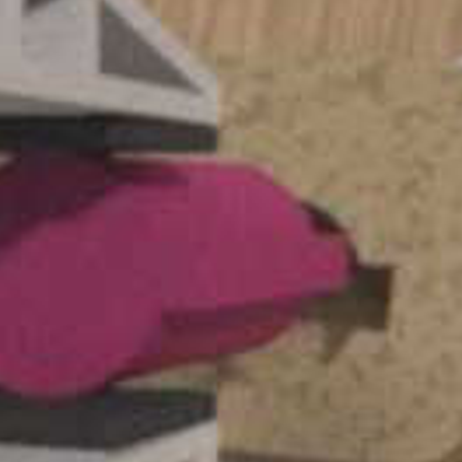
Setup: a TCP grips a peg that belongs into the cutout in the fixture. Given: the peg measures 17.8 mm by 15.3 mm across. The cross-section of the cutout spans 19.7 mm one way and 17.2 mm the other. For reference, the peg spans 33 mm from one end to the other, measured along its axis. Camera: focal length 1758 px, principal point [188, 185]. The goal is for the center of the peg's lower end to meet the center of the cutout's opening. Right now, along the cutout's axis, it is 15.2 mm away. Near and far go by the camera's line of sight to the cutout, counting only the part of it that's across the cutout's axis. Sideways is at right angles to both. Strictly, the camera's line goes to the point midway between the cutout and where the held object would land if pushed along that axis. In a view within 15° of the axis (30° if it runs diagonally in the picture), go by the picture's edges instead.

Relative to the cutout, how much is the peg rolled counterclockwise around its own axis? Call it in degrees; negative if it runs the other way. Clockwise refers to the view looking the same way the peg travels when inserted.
2
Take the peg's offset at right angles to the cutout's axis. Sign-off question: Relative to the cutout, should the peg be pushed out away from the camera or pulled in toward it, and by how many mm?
Out away from the camera, 1 mm
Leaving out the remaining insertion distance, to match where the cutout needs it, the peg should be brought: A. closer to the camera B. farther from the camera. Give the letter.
B
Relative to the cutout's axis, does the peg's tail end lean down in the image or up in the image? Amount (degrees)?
down, 11°
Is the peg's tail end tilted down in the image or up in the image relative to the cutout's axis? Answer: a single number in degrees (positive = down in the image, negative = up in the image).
11
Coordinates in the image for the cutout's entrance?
[269, 290]
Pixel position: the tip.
[225, 258]
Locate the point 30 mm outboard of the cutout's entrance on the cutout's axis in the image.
[142, 224]
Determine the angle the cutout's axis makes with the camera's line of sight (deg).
20°
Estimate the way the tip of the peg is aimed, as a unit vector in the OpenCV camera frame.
[0.36, 0.01, 0.93]
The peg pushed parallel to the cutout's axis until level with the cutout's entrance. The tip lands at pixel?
[281, 288]
